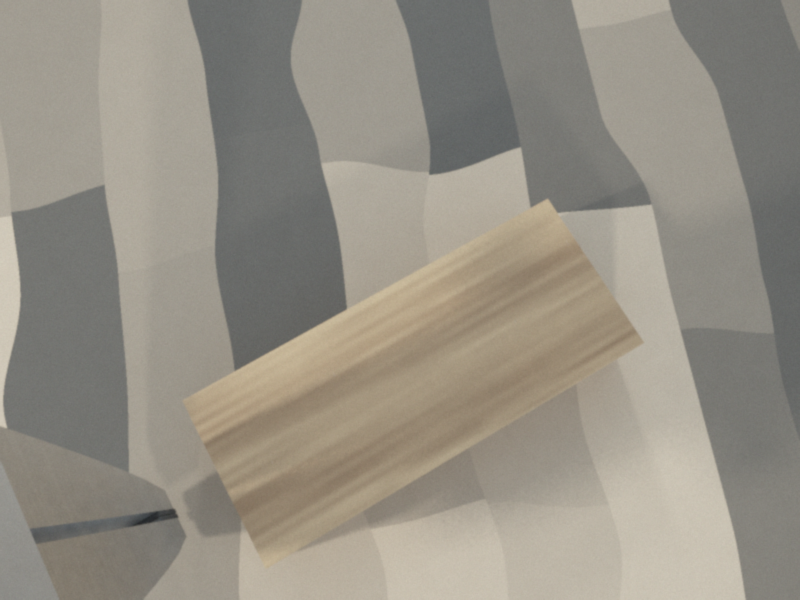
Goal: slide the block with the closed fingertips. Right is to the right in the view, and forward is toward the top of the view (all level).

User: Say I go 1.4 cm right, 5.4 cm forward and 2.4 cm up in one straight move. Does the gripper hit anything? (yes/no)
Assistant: yes
